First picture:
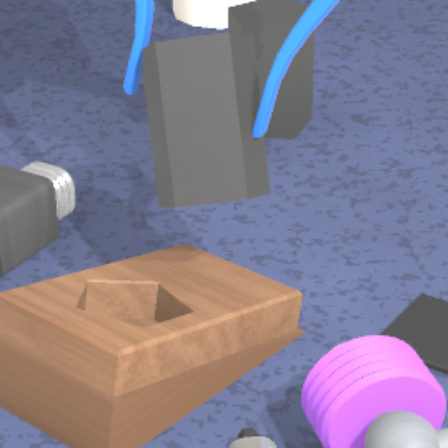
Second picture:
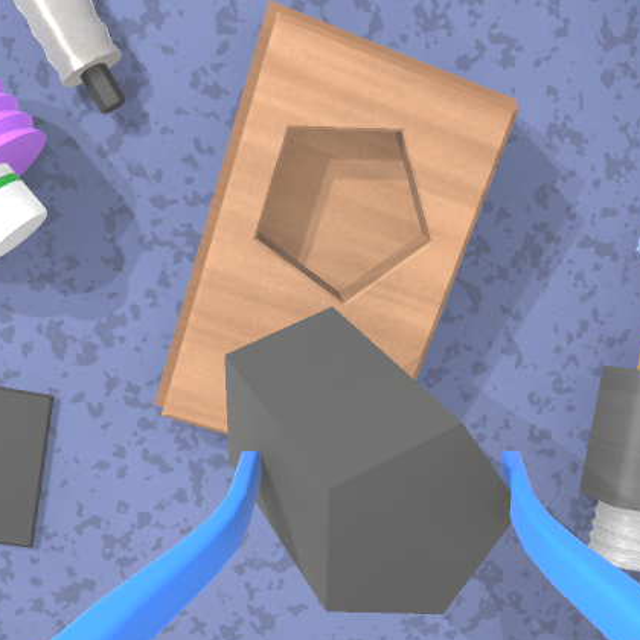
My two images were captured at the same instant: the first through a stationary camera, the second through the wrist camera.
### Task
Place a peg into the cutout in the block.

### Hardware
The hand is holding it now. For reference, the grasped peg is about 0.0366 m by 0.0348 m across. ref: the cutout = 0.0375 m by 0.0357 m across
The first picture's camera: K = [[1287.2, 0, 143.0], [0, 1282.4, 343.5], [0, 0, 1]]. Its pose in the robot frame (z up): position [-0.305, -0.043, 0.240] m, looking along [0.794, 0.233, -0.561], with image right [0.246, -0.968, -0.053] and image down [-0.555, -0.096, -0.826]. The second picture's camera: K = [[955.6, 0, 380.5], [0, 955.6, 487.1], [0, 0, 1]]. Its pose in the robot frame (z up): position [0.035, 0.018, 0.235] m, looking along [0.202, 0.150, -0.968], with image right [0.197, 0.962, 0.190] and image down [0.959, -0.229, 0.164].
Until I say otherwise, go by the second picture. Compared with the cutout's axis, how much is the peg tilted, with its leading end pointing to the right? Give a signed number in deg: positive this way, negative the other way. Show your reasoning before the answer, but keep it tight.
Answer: Leading end at (302, 397)
50 mm back along its center line: (416, 529)
If it were straight, that would be at (315, 496)
The difference has a component of 102.9 px to the right
At about 6.48 px/mm, that's 102.9 / 6.48 = 15.9 mm
Its rear end leans asin(15.9 / 50) = 19° that way, so its leading end points to the left
So: -19
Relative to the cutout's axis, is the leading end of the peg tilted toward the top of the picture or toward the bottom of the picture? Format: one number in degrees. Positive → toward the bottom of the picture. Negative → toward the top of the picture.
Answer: -9
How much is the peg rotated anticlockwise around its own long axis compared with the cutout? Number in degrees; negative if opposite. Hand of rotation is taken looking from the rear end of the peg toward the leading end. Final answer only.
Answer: 20
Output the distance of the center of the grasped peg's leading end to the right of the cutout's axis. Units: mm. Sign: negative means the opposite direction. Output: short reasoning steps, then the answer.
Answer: Leading end at (302, 397), cutout at (345, 210)
Gap along the axis ≈ 26.9 mm
Pushed straight in, it lands at (298, 361)
Its miss has a component of 50.8 px to the left
Scale that way ≈ 4.6 px/mm
Offset = 50.8 / 4.6 = 11.0 mm
So: -11.0
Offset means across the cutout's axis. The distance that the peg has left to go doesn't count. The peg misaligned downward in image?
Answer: Yes
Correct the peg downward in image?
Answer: No
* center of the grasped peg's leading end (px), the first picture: (213, 201)
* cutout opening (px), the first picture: (132, 300)
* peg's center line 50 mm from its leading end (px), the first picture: (195, 43)
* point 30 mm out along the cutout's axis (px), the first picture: (143, 209)
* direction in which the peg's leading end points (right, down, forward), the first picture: [0.12, 0.98, 0.15]
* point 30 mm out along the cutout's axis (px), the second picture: (358, 230)
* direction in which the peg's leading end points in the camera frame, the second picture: [-0.42, -0.49, 0.76]
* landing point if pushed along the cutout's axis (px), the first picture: (202, 278)
